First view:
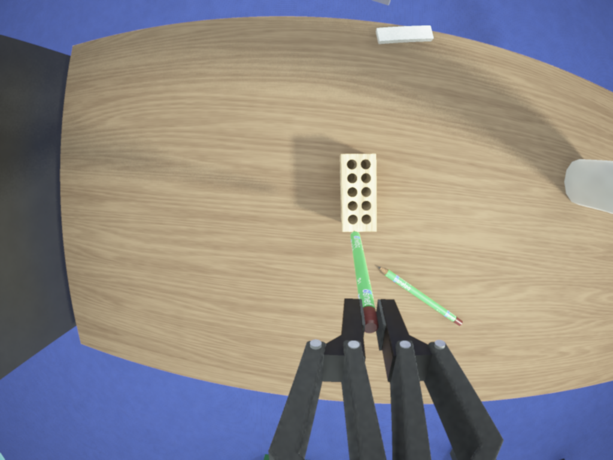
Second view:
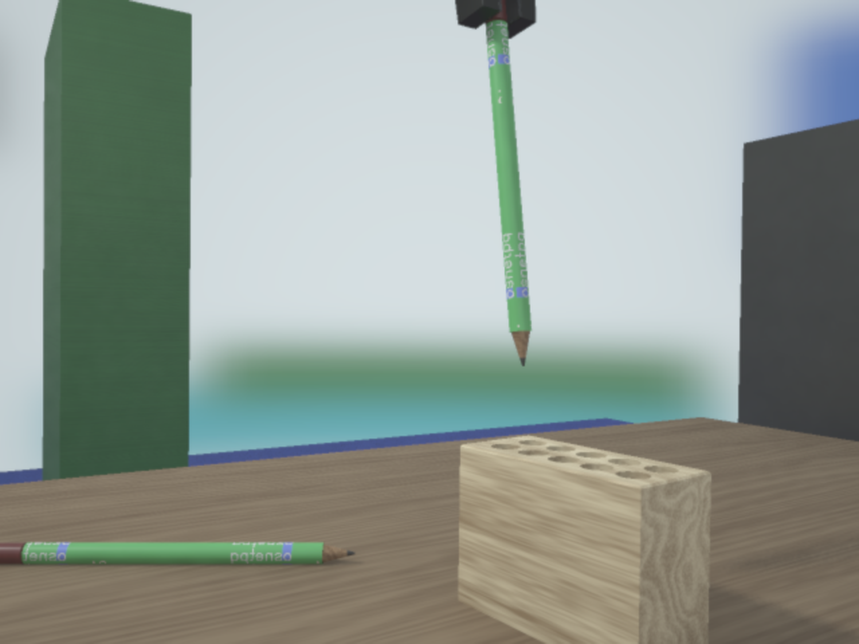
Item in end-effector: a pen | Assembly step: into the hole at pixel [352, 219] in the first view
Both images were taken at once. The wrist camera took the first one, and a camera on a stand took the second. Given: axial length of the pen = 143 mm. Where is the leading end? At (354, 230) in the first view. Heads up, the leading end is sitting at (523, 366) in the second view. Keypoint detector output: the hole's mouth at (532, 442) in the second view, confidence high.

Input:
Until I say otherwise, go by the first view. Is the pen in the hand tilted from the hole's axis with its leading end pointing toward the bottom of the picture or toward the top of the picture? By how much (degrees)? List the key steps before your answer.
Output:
Leading end at (354, 230)
50 mm back along its center line: (358, 252)
If it were straight, that would be at (358, 244)
The difference has a component of 8.5 px toward the bottom of the picture
At about 1.3 px/mm, that's 8.5 / 1.3 = 6.5 mm
Its back end leans asin(6.5 / 50) = 7° that way, so its leading end points toward the top of the picture
Answer: 7 degrees up
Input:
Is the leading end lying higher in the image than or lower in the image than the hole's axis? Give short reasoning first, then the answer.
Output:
Leading end at (354, 230), hole at (352, 219)
Gap along the axis ≈ 27.0 mm
Pushed straight in, it lands at (352, 225)
Its miss has a component of 5.7 px toward the bottom of the picture
Scale that way ≈ 1.01 px/mm
Offset = 5.7 / 1.01 = 5.6 mm
Answer: lower
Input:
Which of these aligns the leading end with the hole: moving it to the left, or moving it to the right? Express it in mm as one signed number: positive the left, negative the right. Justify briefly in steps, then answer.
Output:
Leading end at (354, 230), hole at (352, 219)
Gap along the axis ≈ 27.0 mm
Pushed straight in, it lands at (352, 225)
Its miss has a component of 0.1 px to the left
Scale that way ≈ 1.02 px/mm
Offset = 0.1 / 1.02 = 0.1 mm
Answer: -0.1
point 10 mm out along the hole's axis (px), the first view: (353, 221)
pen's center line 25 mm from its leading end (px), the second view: (518, 298)
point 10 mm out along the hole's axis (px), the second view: (533, 414)
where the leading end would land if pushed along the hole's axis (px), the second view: (522, 440)
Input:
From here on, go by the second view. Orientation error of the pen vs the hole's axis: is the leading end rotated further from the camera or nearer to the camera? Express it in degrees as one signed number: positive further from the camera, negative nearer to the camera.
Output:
-5
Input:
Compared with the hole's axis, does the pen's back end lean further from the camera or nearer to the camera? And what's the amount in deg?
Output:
5 degrees further
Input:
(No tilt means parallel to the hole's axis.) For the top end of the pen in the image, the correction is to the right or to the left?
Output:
right
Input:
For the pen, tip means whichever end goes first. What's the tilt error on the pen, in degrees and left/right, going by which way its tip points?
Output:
5° right
